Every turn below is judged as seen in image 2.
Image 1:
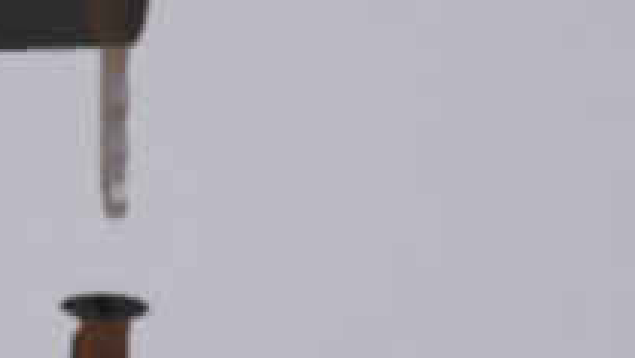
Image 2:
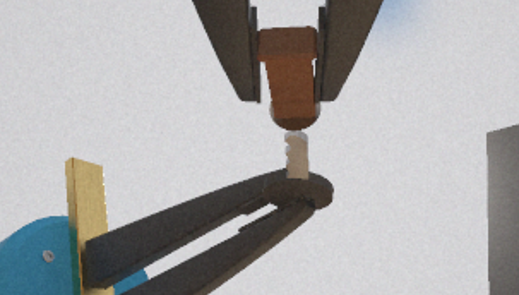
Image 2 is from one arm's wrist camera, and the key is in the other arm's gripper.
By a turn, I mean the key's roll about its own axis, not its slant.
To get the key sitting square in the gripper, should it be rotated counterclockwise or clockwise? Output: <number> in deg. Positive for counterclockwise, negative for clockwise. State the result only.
16
